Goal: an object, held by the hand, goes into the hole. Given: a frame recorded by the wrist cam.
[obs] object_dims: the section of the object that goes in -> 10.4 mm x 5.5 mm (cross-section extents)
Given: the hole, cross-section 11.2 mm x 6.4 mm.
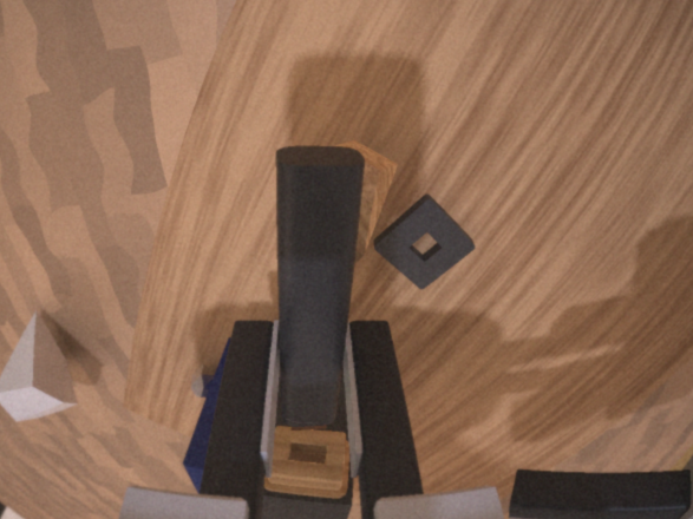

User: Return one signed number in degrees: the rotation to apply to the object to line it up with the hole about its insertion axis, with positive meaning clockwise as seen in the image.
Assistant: 12
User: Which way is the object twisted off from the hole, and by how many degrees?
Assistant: Counterclockwise, 12°
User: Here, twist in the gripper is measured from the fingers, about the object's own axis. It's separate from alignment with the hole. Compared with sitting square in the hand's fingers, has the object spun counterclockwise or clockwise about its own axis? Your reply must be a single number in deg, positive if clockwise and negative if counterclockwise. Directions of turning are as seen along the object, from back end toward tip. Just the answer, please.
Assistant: -5
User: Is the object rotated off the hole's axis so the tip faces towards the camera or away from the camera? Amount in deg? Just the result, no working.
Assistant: 0 degrees
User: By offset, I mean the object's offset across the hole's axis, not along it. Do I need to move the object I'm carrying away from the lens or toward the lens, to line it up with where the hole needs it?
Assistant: I need to move it toward the lens.
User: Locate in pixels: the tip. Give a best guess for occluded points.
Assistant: [308, 422]
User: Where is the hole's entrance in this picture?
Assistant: [307, 452]
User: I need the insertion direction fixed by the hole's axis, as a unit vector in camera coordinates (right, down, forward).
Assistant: [-0.03, 0.84, 0.55]
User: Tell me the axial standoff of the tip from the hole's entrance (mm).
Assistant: 9.5
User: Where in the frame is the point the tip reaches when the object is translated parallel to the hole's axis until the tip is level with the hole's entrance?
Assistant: [307, 438]
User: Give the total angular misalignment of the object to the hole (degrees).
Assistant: 0
